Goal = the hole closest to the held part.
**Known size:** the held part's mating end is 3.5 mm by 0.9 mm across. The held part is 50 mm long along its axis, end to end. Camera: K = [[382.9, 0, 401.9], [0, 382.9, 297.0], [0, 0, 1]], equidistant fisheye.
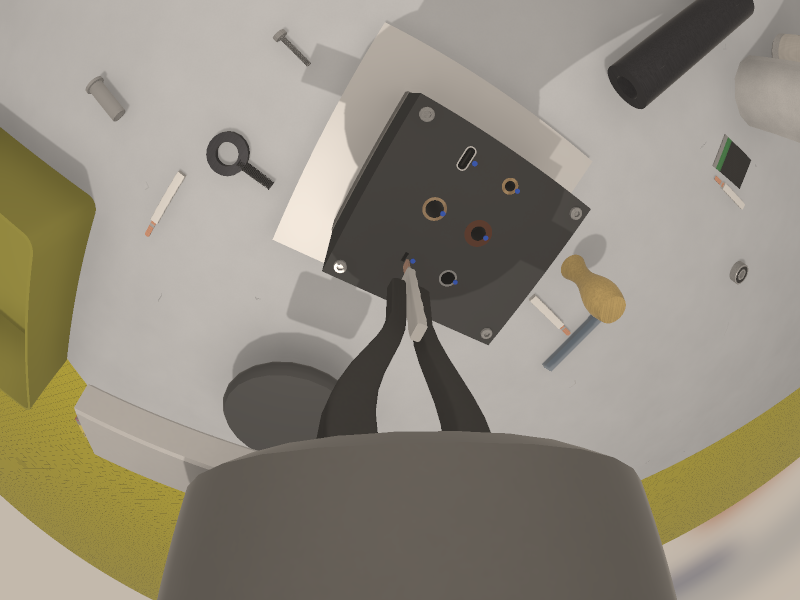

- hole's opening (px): [404, 257]
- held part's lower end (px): [405, 262]
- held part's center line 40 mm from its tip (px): [415, 314]
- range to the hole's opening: 14.9 cm
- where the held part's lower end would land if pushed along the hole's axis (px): [404, 257]
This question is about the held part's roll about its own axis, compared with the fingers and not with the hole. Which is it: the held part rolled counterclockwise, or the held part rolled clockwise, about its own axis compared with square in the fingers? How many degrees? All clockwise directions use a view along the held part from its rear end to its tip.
Hard to tell from this view: probably between 8.0° clockwise and 21.0° counterclockwise. A closer look or another angle would help.
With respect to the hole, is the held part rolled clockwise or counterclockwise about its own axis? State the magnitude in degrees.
Hard to tell from this view: probably between 12.0° clockwise and 17.0° counterclockwise. I'd look again from closer, or from another side.
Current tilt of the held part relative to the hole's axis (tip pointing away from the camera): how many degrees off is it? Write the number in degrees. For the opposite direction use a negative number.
+4.0
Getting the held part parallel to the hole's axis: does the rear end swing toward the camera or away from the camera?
away
